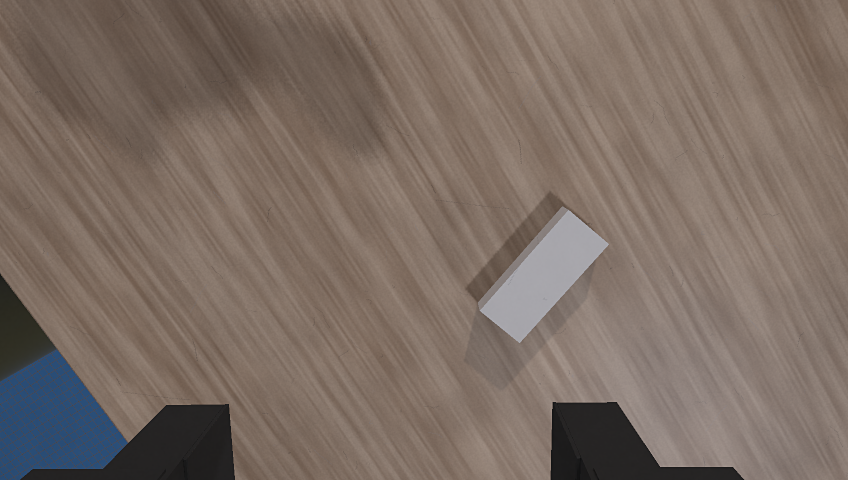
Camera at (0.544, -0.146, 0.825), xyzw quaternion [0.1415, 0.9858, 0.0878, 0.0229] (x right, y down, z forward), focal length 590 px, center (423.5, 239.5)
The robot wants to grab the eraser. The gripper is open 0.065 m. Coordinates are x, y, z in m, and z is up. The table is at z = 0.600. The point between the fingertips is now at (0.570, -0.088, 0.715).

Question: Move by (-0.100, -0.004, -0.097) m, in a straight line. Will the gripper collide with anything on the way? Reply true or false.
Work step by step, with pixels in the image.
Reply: Path of the gripper's tip: (391, 447) to (678, 221)
Height above the table: 0.115 m to 0.018 m
Nothing is in the way.
Answer: false

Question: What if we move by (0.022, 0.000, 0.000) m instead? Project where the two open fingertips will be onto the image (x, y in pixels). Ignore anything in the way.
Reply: (135, 474) and (448, 473)

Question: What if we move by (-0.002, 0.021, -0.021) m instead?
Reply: (298, 478) and (564, 478)

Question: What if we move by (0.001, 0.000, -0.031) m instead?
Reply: (270, 385) and (524, 384)
